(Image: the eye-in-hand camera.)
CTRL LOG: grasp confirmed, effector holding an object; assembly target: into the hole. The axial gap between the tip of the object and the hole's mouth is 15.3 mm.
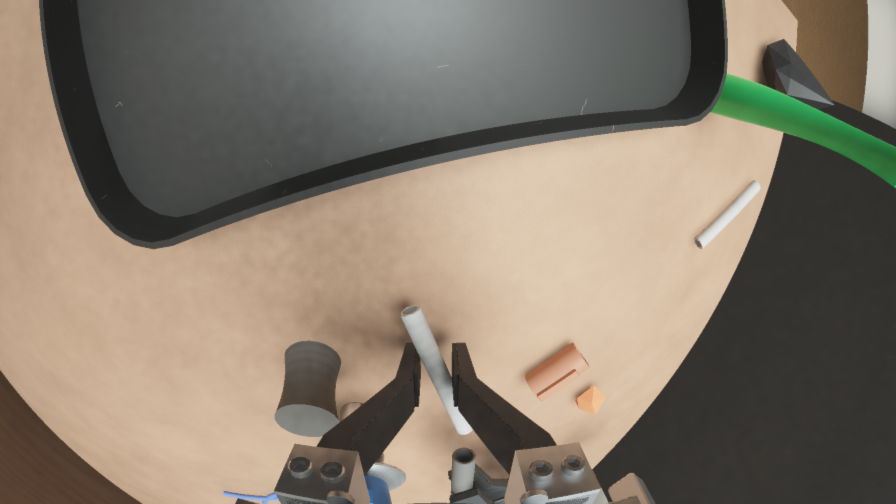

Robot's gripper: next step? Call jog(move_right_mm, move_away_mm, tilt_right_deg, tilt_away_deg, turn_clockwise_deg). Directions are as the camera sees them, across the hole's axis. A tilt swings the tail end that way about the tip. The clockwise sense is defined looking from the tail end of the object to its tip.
jog(0.4, -4.4, 20, 3, 0)
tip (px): (465, 428)
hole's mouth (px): (464, 455)
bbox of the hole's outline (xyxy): [454, 449, 473, 462]
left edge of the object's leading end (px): (456, 429)
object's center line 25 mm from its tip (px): (446, 390)
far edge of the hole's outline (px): (464, 449)
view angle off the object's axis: 45.1°
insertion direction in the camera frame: [0.00, 0.96, 0.27]
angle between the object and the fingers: 88.9°
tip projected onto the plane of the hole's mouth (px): (463, 448)
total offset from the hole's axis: 4.4 mm
